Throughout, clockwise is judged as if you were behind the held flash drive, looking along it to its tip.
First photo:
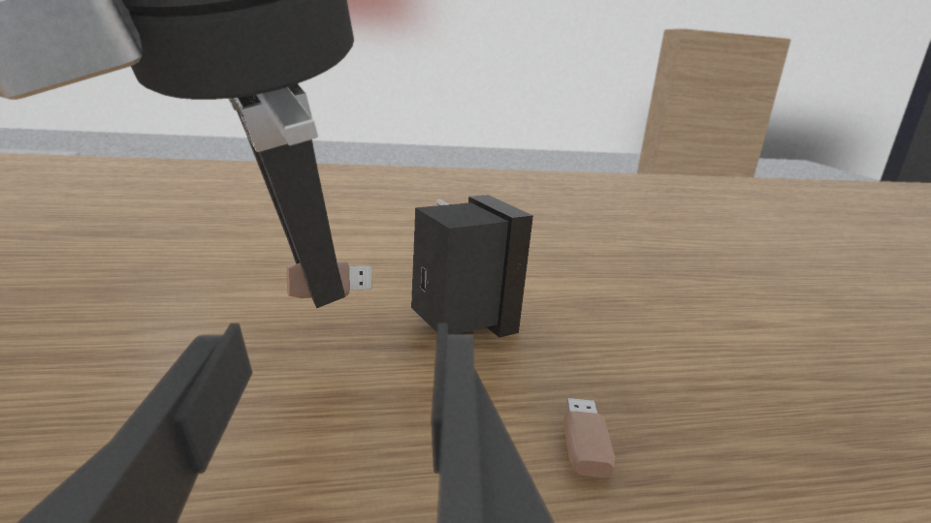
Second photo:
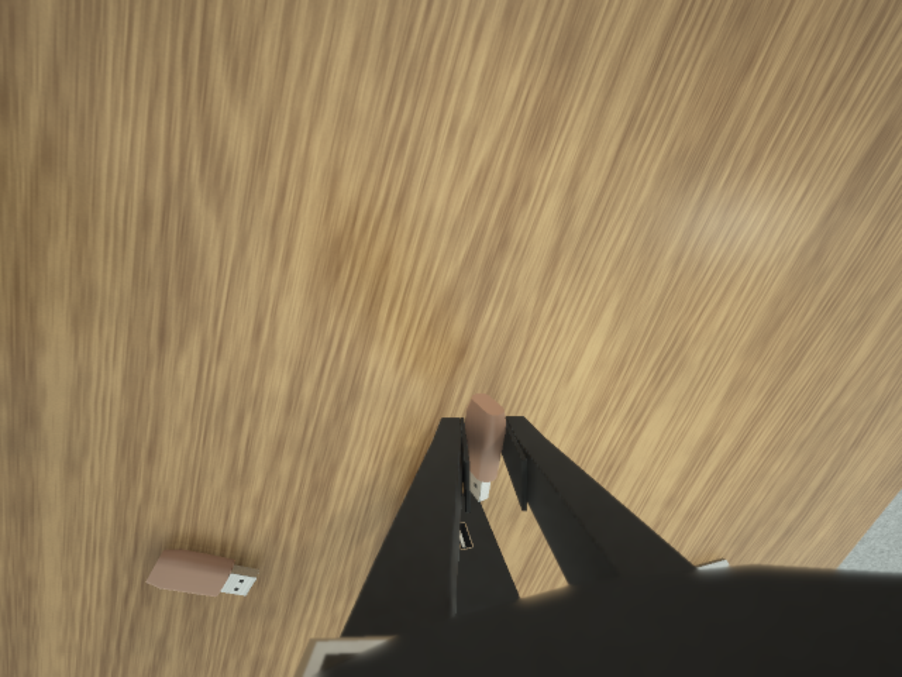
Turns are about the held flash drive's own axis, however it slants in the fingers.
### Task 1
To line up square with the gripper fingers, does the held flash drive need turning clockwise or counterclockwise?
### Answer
clockwise

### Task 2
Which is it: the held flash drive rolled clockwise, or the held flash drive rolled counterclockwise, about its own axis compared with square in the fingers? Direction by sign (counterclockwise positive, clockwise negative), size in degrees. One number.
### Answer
+31
